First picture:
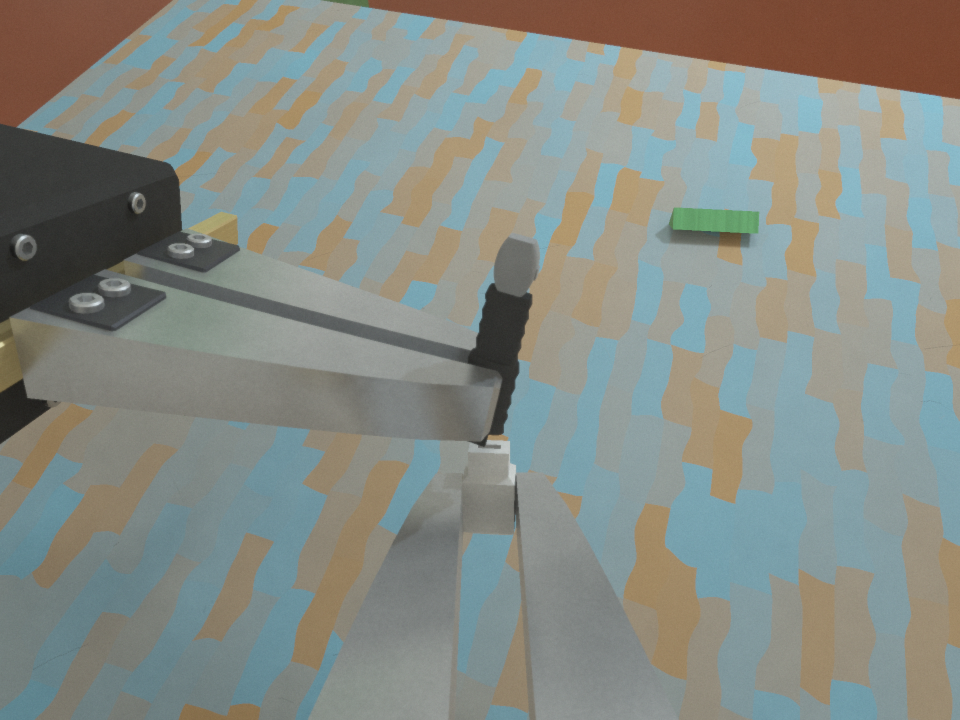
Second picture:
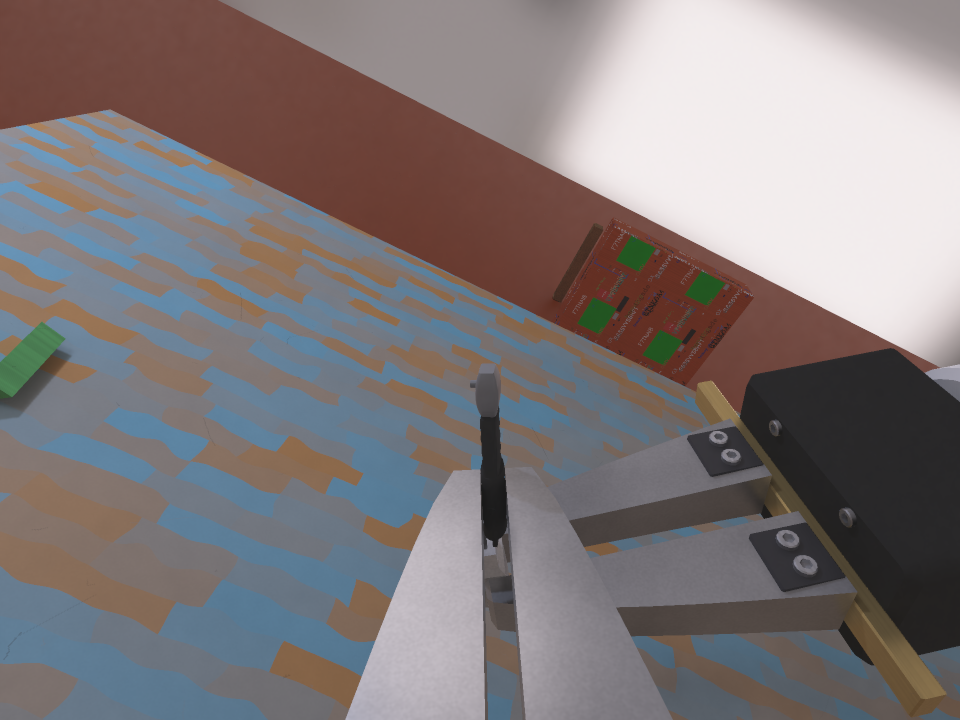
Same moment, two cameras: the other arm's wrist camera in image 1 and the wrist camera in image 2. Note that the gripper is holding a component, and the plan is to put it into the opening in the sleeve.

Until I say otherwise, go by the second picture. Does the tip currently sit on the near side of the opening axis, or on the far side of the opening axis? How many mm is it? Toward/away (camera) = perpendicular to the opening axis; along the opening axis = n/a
3.4 mm to the near side
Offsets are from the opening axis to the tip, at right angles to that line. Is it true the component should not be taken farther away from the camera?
No
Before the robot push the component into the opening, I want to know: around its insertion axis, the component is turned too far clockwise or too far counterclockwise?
Too far clockwise
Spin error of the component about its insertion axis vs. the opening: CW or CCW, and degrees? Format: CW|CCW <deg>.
CW 10
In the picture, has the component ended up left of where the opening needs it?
No
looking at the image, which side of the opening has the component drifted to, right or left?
right
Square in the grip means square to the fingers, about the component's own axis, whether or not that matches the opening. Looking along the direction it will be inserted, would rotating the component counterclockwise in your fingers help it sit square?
Yes
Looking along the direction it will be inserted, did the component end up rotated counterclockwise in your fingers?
No
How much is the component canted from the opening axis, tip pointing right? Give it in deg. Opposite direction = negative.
-8
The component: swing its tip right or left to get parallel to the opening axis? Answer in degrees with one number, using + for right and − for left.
8
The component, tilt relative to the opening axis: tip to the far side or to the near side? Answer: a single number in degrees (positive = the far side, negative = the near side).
-11
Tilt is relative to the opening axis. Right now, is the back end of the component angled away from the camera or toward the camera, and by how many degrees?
Away from the camera, 11 degrees
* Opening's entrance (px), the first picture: (489,446)
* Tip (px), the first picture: (475,442)
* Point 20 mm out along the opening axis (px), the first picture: (488,371)
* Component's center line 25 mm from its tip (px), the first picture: (496,352)
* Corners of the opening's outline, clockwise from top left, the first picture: (478,443), (501,444), (500,449), (477,448)
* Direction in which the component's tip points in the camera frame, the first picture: [-0.19, 0.85, 0.50]
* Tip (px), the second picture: (496,540)
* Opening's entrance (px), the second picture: (483,540)
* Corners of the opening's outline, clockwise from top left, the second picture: (478,532), (485,531), (487,549), (480,550)
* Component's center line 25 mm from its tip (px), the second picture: (492,462)
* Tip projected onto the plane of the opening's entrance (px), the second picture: (497,547)
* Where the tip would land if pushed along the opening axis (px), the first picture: (475,453)
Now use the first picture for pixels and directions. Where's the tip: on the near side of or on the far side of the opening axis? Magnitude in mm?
3.4 mm to the near side
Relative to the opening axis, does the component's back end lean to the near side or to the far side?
Near side
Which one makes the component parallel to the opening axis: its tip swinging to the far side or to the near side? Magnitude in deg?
8° to the near side
